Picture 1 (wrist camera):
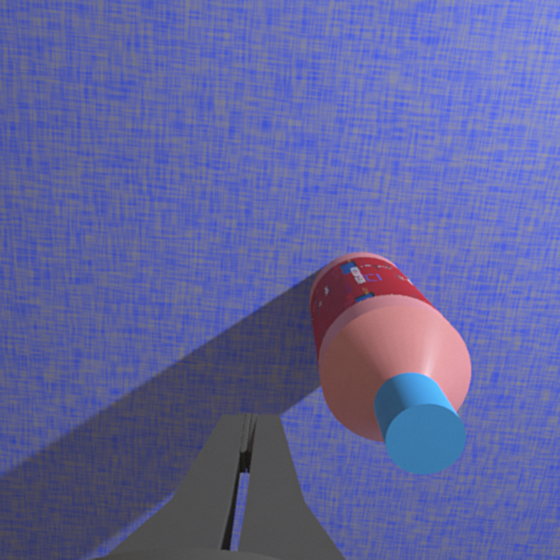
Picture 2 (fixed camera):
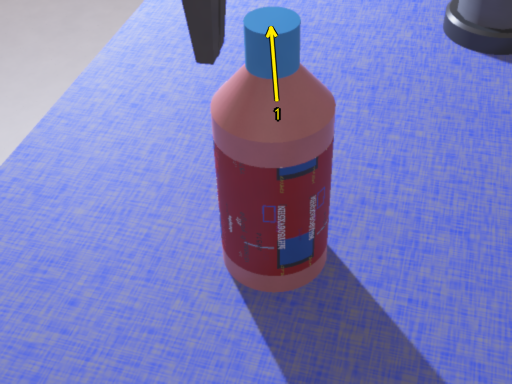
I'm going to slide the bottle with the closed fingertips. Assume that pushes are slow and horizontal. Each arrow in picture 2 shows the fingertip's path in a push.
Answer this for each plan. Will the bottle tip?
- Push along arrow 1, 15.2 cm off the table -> Yes.
